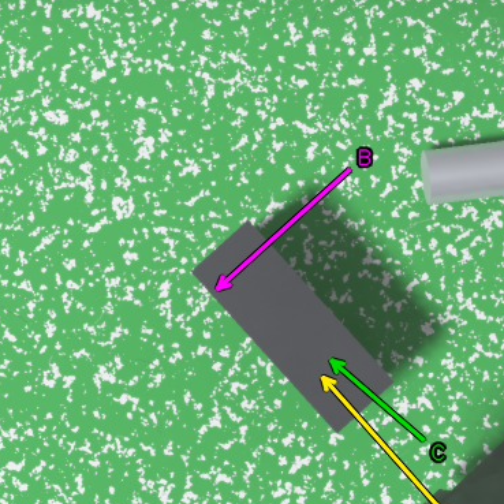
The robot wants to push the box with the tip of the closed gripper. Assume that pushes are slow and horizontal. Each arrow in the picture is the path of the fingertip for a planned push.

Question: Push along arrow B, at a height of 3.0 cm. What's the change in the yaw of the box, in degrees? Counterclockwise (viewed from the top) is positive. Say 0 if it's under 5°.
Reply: 38
